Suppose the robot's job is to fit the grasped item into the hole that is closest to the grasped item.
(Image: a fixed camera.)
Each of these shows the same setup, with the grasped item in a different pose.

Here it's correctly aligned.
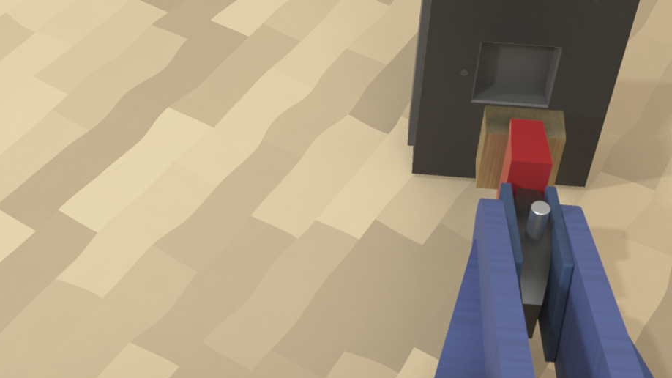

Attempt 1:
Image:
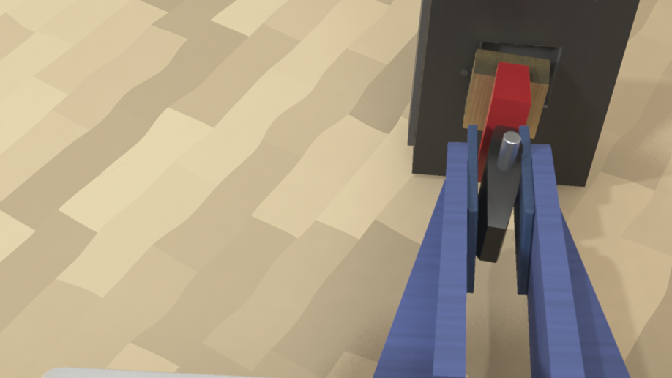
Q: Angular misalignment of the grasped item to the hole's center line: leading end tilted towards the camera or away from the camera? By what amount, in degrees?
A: 1 degree away
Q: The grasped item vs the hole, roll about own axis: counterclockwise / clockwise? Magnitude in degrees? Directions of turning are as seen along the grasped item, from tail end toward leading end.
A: 2 degrees clockwise
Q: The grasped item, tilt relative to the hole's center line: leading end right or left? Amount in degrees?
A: 5 degrees right
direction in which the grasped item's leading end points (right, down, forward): [0.18, -0.72, 0.67]

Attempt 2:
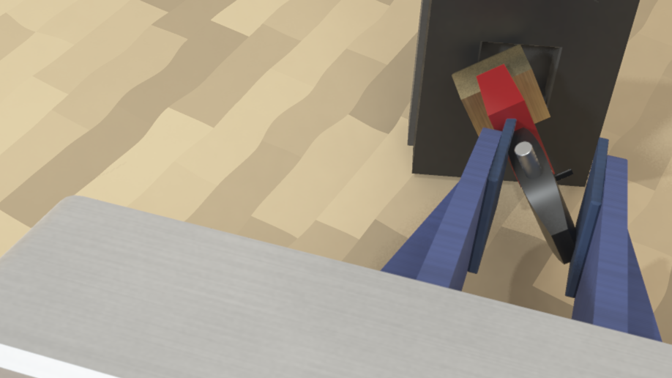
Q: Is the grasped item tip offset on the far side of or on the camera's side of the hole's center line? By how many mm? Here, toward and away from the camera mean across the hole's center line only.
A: 1.1 mm to the camera's side
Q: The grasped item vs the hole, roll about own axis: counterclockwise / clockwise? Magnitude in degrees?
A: 25 degrees counterclockwise
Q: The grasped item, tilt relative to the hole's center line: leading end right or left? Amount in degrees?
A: 15 degrees left
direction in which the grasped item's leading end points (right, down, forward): [-0.16, -0.72, 0.67]

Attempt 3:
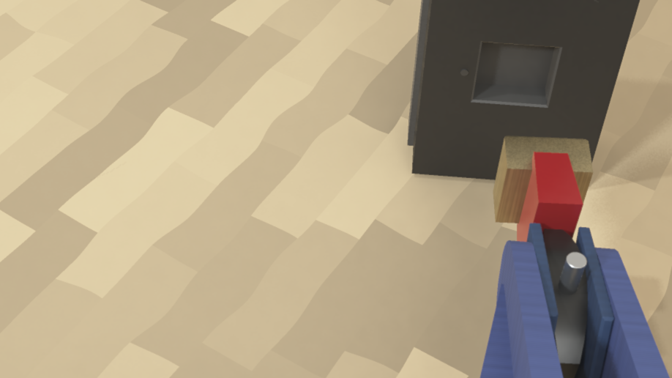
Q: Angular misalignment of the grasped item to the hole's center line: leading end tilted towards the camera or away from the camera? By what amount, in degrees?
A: 3 degrees towards
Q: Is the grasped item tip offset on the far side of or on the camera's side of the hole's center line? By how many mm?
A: 6.3 mm to the camera's side
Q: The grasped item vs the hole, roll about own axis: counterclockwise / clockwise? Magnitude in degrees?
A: 0 degrees
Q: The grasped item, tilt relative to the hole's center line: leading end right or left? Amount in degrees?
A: 2 degrees left
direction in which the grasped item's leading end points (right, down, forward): [0.05, -0.76, 0.65]

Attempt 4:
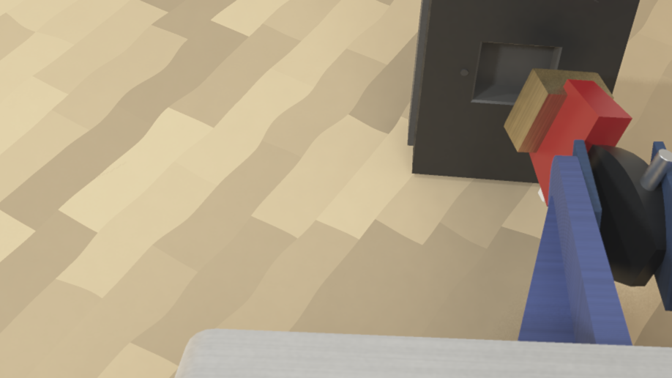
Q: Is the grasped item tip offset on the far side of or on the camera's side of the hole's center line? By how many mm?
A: 1.4 mm to the camera's side
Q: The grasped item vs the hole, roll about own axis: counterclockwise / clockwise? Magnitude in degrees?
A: 15 degrees clockwise
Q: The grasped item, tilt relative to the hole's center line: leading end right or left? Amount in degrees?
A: 19 degrees left
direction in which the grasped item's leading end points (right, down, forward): [-0.24, -0.71, 0.66]

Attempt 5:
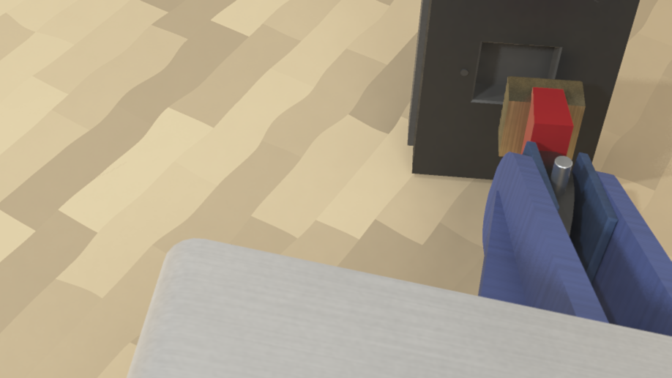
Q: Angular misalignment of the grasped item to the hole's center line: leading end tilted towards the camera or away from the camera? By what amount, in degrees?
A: 2 degrees away
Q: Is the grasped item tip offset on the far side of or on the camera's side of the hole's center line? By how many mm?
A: 4.6 mm to the far side
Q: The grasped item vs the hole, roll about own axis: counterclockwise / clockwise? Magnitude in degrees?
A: 0 degrees
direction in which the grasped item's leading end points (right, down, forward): [0.10, -0.71, 0.70]

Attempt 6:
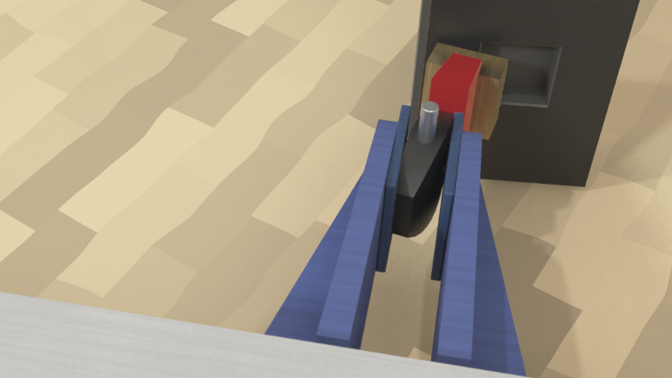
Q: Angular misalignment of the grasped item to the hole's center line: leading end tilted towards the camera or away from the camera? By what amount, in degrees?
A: 9 degrees away
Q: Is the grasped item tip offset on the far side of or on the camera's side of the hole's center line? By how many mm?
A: 2.7 mm to the camera's side
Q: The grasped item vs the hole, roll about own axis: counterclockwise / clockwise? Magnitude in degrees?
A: 0 degrees
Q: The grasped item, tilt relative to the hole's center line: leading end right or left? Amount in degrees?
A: 15 degrees right
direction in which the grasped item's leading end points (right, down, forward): [0.36, -0.60, 0.71]

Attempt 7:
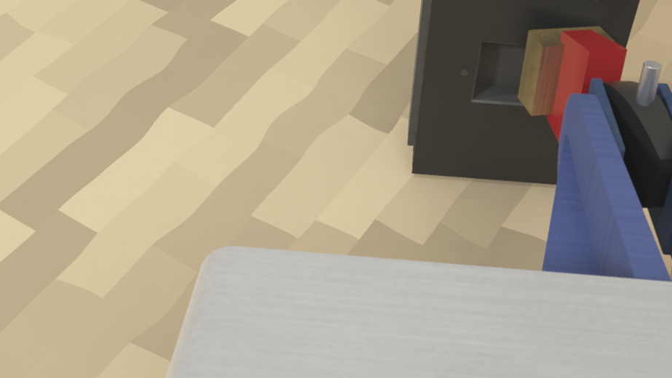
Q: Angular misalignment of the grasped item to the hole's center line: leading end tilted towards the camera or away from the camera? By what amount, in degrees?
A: 10 degrees away
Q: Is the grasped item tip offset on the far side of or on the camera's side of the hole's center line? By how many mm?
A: 7.3 mm to the camera's side
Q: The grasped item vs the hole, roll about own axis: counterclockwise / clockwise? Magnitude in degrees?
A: 2 degrees clockwise
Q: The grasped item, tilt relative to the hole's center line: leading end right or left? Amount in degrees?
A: 19 degrees left
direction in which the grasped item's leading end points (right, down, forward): [-0.20, -0.55, 0.81]
